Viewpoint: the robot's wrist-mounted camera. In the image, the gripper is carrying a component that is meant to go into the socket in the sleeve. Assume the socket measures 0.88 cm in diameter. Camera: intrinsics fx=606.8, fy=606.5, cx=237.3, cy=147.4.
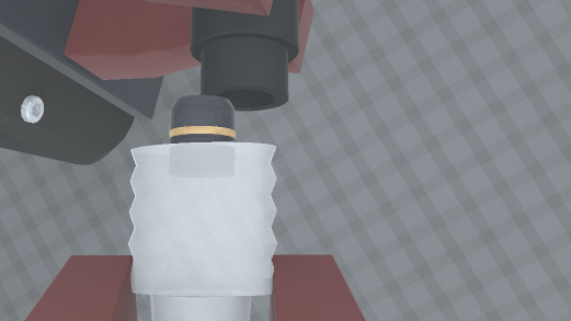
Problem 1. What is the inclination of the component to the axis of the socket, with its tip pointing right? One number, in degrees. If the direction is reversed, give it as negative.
-1

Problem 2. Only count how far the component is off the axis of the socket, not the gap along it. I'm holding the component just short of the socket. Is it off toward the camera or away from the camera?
It's off toward the camera.

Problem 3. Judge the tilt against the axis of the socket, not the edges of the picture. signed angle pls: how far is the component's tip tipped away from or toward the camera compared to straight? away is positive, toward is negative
-3°
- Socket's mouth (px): (244, 99)
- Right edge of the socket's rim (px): (276, 99)
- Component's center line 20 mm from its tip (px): (201, 274)
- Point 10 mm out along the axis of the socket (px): (243, 171)
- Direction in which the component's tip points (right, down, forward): [0.00, -0.99, 0.16]
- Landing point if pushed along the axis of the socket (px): (203, 72)
